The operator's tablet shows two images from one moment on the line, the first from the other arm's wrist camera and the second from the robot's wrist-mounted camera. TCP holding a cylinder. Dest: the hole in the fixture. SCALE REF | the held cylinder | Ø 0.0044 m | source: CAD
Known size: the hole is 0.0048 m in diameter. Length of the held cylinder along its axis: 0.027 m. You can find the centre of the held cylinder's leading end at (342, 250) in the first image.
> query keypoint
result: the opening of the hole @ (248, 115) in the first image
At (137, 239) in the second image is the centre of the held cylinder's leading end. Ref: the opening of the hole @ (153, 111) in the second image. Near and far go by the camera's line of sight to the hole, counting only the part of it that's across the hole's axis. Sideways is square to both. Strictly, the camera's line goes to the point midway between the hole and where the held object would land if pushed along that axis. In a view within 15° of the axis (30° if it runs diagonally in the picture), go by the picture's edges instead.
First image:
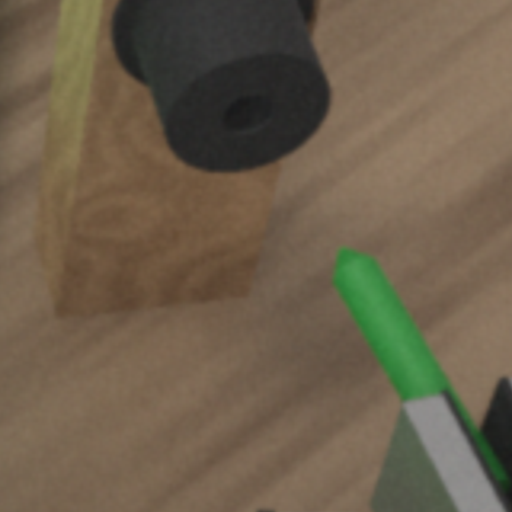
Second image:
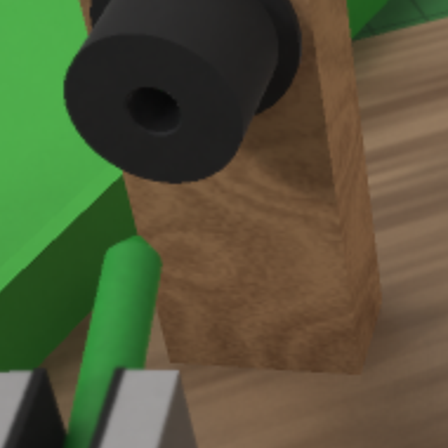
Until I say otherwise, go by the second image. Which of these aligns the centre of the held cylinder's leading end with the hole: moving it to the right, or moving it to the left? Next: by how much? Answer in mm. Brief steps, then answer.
Tip at (137, 239), hole at (153, 111)
Gap along the axis ≈ 17.0 mm
Pushed straight in, it lands at (199, 117)
Its miss has a component of 43.4 px to the right
Scale that way ≈ 11.79 px/mm
Offset = 43.4 / 11.79 = 3.7 mm
=> 3.7 mm left
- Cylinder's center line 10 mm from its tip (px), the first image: (393, 336)
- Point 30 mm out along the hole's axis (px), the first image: (341, 367)
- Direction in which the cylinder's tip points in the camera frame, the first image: [-0.37, -0.77, 0.52]
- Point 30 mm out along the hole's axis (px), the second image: (25, 346)
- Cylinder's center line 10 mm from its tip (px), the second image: (120, 329)
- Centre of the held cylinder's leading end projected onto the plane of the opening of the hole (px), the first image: (289, 113)
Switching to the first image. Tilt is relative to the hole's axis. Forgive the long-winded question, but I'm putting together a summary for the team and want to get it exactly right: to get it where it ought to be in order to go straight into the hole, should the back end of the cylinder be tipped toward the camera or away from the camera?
Toward
